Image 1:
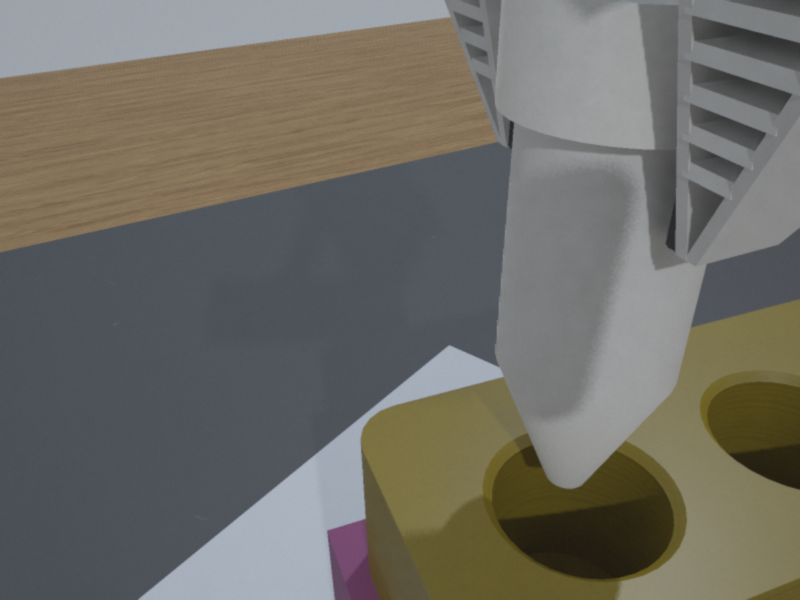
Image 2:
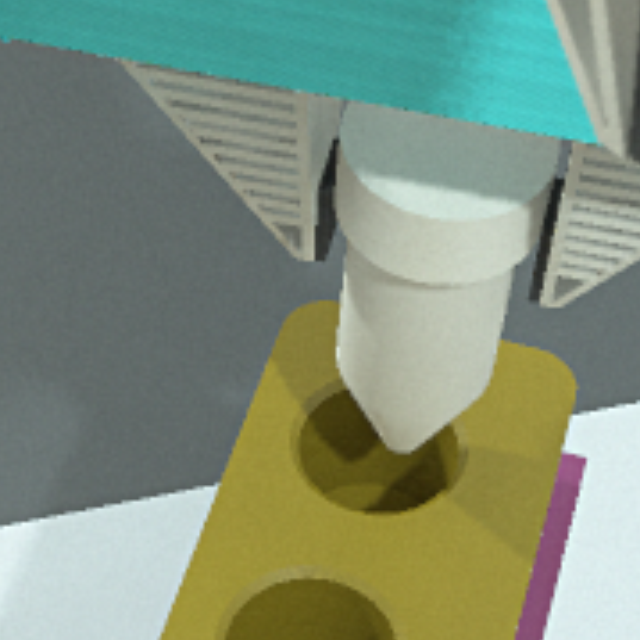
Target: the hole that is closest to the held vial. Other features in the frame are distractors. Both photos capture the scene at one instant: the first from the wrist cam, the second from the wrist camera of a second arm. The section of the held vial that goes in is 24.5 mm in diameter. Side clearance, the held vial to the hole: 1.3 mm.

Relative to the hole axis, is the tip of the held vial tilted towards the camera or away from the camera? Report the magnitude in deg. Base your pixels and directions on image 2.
away, 2 degrees

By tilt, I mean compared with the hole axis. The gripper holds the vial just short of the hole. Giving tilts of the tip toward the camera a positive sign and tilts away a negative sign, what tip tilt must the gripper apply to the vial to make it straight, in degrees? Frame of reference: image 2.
+2°

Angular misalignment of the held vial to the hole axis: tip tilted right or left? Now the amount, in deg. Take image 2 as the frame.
left, 1 degree

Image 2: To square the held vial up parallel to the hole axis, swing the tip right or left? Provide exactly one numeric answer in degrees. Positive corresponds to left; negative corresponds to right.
-1

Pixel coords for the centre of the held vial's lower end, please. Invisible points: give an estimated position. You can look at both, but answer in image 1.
(565, 473)

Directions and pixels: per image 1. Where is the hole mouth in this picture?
(582, 495)

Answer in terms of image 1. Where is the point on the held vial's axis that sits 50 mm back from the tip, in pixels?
(616, 162)

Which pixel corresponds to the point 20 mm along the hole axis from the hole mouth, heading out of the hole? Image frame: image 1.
(599, 393)

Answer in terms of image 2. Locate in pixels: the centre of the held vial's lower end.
(401, 437)

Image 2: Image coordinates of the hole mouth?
(379, 442)

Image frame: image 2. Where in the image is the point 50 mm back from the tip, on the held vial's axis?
(434, 235)

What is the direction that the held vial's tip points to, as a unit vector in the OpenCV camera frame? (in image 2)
[-0.05, 0.55, 0.84]

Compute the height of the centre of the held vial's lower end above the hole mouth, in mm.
1 mm

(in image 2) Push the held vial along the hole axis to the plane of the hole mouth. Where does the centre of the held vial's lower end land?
(401, 443)

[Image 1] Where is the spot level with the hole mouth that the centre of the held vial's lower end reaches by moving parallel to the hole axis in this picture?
(564, 480)
